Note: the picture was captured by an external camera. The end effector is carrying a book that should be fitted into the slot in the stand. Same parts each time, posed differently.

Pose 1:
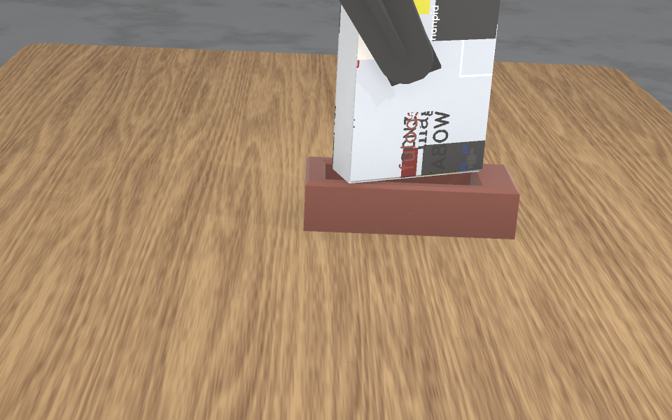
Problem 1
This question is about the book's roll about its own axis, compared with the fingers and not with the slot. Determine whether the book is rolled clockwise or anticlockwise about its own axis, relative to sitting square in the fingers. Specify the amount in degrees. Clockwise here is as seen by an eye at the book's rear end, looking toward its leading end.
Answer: anticlockwise, 28°
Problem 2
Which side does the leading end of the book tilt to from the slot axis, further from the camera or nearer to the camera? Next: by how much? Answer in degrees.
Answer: further, 1°
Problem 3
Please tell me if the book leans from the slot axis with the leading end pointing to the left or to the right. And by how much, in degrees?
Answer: 0°

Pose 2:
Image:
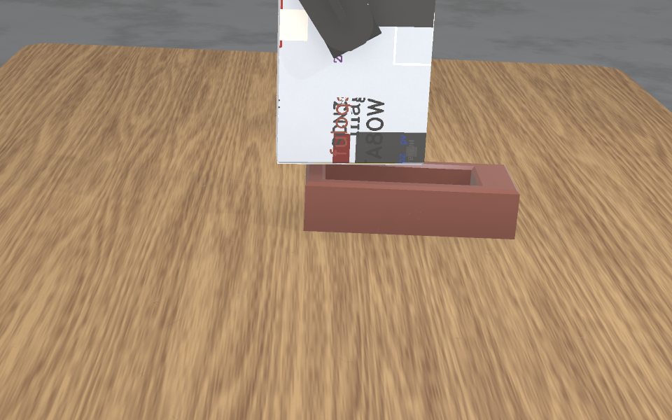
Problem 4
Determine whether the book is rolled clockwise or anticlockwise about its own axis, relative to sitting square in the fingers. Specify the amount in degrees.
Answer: anticlockwise, 4°
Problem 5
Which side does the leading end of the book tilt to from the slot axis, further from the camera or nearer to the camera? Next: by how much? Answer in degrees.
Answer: nearer, 1°
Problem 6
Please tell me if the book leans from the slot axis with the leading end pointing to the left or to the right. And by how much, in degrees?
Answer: right, 1°

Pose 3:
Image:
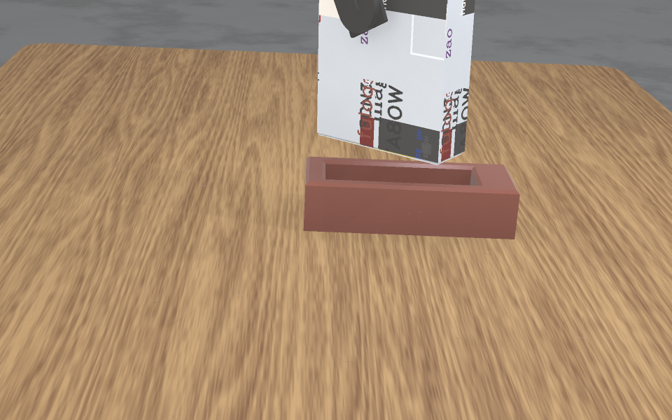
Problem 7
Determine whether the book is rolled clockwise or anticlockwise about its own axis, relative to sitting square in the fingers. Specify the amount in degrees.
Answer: anticlockwise, 11°
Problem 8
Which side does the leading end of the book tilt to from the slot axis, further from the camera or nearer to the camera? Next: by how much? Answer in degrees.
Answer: 0°
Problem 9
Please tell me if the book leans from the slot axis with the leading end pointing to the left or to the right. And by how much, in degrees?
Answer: right, 2°

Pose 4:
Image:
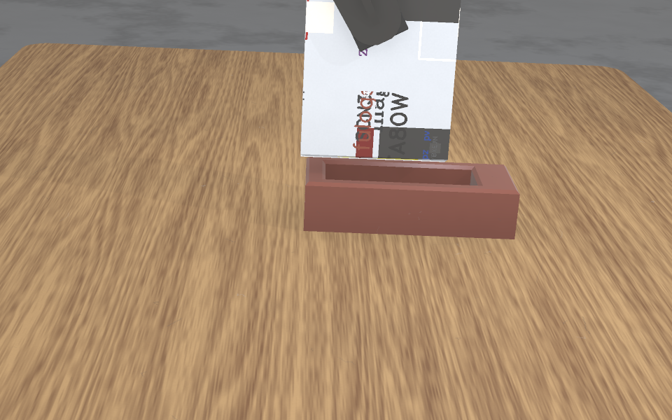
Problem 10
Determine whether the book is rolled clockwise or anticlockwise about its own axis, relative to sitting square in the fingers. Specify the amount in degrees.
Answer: anticlockwise, 1°
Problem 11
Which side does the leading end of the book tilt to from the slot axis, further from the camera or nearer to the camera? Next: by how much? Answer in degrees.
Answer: nearer, 3°
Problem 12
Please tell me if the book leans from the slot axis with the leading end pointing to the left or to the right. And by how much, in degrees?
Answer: 0°

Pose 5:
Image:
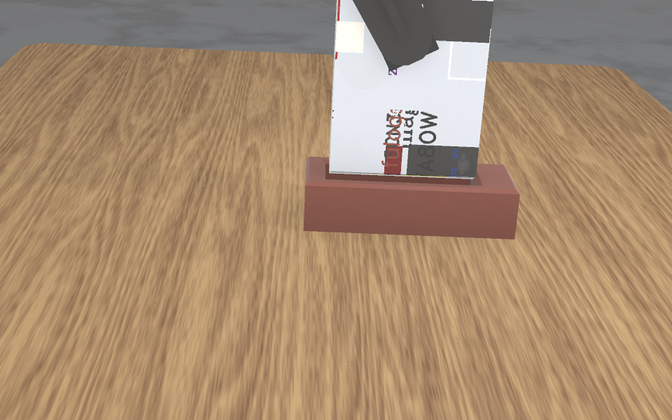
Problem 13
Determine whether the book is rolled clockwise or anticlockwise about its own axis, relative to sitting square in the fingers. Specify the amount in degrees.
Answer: 0°
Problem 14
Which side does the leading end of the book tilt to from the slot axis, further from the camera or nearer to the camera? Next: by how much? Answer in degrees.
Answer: 0°
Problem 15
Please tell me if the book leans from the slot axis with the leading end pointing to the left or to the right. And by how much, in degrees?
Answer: 0°
